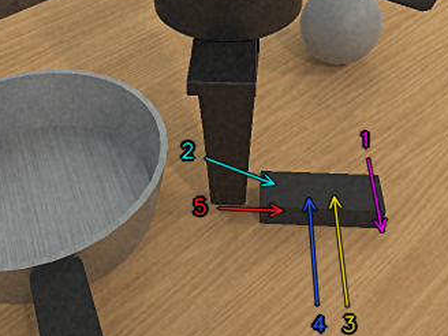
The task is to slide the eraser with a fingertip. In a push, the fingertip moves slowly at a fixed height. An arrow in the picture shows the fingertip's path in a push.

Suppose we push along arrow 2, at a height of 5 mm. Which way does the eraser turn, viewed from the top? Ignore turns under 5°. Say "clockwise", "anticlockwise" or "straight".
straight
